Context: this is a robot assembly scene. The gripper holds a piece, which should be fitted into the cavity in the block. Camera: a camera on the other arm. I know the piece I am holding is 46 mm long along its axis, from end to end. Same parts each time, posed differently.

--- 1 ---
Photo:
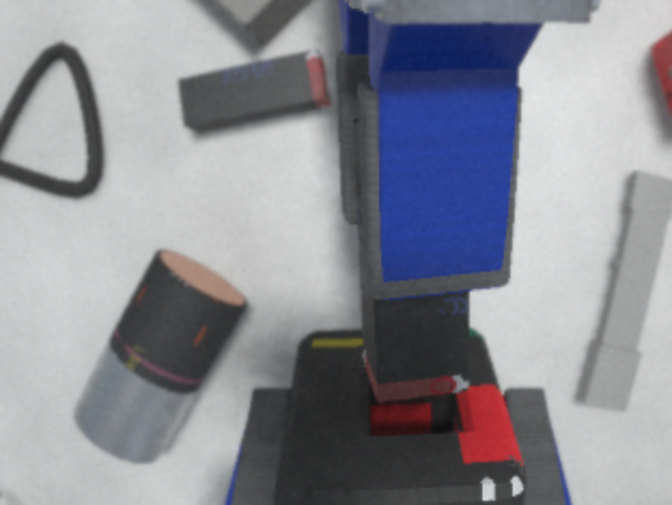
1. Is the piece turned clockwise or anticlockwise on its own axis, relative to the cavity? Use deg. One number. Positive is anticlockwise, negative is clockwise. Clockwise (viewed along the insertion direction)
9
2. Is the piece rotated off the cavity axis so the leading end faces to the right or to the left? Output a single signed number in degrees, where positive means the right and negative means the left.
1
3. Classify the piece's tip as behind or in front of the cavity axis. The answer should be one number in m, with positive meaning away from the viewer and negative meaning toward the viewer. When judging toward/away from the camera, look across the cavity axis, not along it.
-0.0002
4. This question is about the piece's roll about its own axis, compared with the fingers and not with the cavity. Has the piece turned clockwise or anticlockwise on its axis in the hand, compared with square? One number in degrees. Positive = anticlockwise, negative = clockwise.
0
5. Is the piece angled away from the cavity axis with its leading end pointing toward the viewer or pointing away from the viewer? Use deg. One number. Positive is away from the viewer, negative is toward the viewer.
-6
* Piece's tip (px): (413, 377)
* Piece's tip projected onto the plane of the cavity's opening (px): (413, 401)

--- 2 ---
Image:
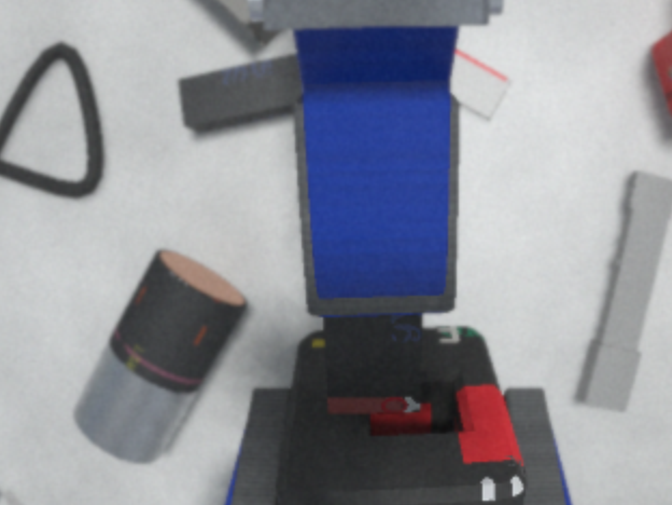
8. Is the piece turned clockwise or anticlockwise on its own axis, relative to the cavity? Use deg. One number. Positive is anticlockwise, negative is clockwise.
0
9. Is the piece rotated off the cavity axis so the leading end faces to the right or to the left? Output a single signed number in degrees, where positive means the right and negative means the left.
-1
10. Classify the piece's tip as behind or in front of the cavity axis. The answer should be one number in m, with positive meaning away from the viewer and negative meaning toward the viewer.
-0.0002
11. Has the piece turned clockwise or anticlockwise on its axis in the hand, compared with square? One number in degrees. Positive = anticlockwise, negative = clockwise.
0
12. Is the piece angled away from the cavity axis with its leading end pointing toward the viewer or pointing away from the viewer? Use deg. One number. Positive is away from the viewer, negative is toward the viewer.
1
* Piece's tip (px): (373, 387)
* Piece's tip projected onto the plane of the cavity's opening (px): (374, 402)

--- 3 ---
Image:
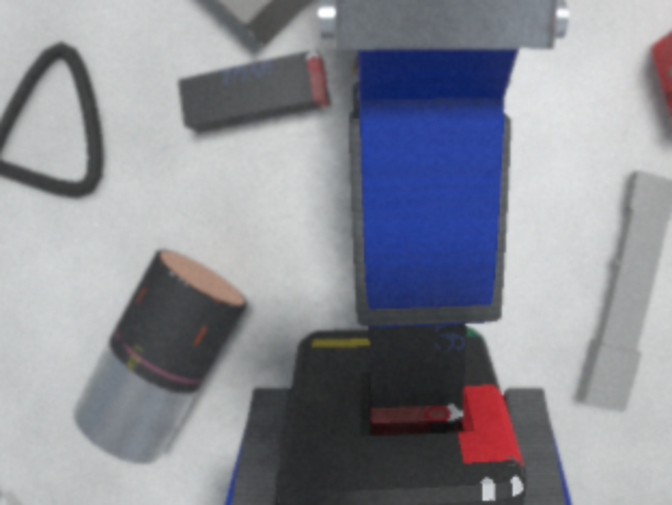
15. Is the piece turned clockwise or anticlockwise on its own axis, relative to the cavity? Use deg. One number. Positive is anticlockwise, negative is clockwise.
0
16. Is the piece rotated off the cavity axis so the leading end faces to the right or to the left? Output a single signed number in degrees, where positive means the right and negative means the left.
0
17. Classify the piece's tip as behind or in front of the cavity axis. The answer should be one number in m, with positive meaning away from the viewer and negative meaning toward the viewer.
0.0000
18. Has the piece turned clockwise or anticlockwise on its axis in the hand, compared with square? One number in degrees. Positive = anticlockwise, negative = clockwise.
0
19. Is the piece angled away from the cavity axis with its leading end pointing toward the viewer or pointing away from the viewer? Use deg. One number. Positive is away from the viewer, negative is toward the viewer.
0
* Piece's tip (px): (414, 397)
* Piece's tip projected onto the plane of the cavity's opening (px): (414, 400)

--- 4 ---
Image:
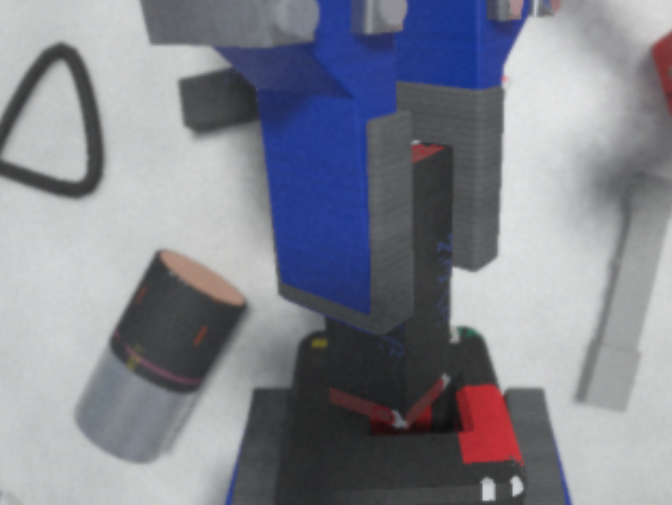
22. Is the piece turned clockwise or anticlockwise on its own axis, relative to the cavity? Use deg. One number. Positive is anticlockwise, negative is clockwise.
-34
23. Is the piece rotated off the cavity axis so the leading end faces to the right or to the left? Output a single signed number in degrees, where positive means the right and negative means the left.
0
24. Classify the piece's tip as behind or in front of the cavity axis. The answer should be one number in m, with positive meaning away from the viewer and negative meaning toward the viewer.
-0.0001
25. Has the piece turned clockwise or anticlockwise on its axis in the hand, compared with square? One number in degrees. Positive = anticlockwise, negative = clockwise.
6
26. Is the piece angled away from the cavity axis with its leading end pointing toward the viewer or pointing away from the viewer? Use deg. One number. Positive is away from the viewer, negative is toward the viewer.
0
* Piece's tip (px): (390, 394)
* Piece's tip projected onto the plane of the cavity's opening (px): (390, 401)

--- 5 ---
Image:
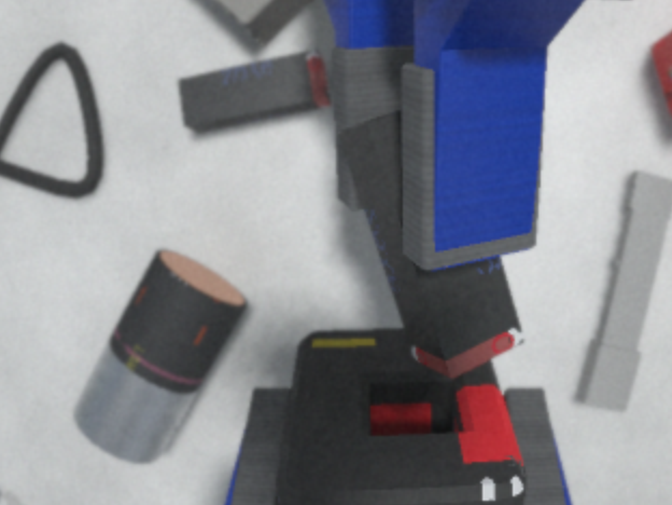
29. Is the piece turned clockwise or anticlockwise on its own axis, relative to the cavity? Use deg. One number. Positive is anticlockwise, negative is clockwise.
23
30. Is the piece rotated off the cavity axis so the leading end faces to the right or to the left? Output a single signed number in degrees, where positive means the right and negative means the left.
18
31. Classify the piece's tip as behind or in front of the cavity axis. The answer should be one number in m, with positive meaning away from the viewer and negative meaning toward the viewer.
0.0053
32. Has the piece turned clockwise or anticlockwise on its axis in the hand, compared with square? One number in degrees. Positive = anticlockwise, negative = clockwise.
2
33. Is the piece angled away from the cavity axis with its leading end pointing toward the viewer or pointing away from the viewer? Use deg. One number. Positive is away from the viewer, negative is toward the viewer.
-11
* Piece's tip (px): (468, 352)
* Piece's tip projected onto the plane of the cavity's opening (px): (467, 385)

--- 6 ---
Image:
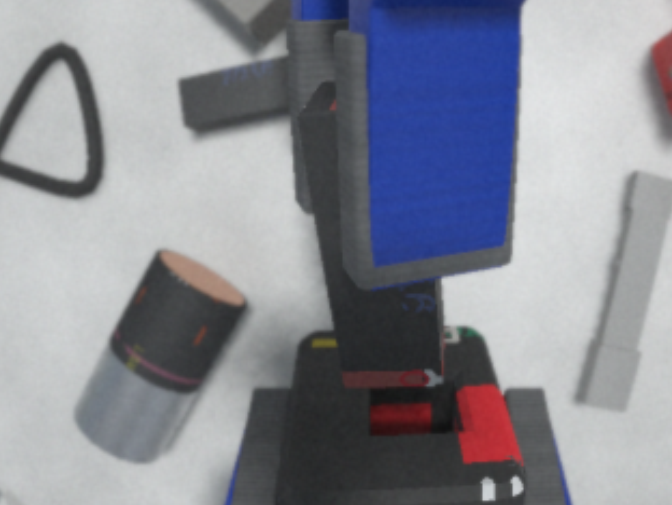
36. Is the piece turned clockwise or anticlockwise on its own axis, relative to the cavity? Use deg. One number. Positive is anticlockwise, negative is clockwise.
-7
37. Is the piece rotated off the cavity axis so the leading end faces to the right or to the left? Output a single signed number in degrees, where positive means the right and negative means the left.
5
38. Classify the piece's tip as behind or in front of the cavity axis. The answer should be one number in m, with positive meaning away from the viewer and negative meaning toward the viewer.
-0.0050
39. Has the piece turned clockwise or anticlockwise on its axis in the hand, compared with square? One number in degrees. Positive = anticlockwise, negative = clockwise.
-26
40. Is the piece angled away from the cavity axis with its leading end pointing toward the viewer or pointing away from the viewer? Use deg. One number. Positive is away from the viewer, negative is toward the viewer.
6
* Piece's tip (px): (397, 357)
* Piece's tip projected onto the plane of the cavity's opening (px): (398, 417)
